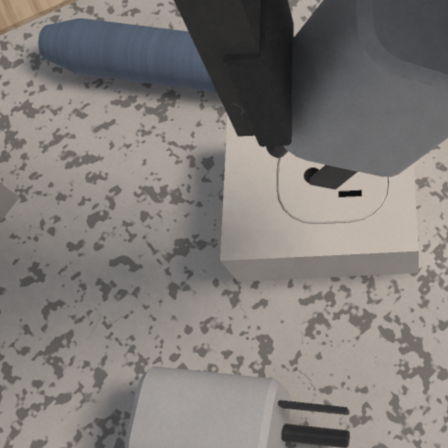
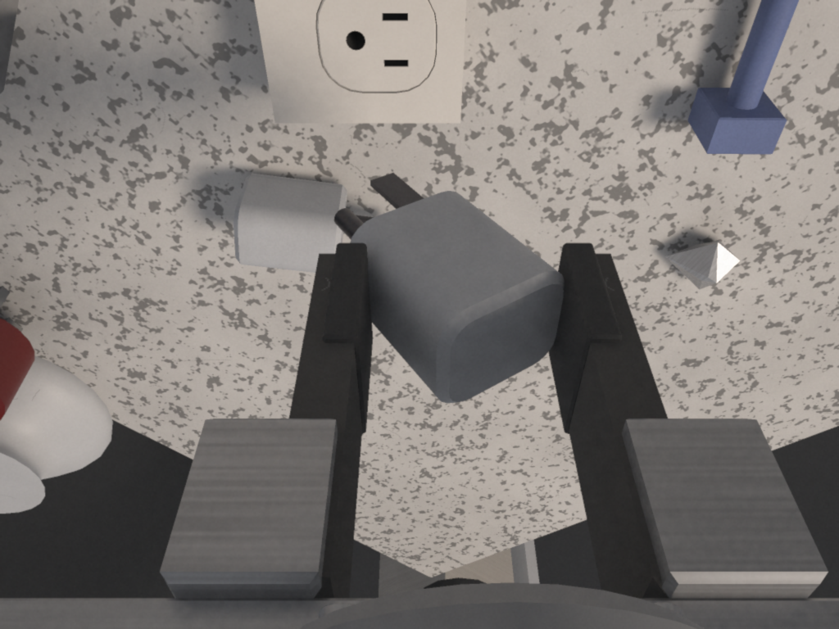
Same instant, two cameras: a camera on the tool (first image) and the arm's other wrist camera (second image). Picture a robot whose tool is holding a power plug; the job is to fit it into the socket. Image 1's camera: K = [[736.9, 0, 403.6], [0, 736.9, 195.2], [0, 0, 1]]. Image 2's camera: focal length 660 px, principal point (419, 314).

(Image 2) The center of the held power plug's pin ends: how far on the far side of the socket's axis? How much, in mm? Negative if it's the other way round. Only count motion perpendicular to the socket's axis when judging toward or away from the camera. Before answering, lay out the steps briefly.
Image 2: tip at (363, 208), socket at (377, 40)
Image 1: tip at (300, 154), socket at (332, 174)
Let g be the gap along the axis, d the offset away from image 2's camera, and s the offset to the right in image 2
s ≈ 1.1 mm
In image 2 it looks 37.0 mm out along the axis: 0.38 g + 0.92 d - 0.01 s = 37.0
In image 1 it looks 6.0 mm out along the axis: 0.42 g - 0.85 d - 0.33 s = 6.0
Solving: g = 52.6 mm, d = 18.5 mm
Answer: +18.5
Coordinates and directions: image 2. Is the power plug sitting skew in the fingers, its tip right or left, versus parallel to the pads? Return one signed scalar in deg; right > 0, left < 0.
-33
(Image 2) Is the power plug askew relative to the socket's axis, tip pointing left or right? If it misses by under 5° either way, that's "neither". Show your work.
Tip at (363, 208)
50 mm back along its center line: (493, 331)
If it were straight, that would be at (347, 368)
The difference has a component of 142.2 px right
At about 5.29 px/mm, that's 142.2 / 5.29 = 26.9 mm
Its tail end leans asin(26.9 / 50) = 33° that way, so its tip points left
Answer: left
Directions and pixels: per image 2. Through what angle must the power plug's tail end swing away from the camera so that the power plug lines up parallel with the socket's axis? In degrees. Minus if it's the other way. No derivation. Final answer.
+7
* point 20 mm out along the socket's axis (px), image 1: (324, 144)
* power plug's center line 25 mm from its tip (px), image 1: (355, 101)
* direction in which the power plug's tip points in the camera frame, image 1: [-0.53, 0.36, 0.76]
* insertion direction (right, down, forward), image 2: [0.00, -0.70, 0.71]
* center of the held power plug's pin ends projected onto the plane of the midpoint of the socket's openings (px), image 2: (374, 102)
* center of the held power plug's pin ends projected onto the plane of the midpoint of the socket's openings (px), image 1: (327, 233)
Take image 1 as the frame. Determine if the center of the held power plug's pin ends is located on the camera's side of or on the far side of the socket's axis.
camera's side
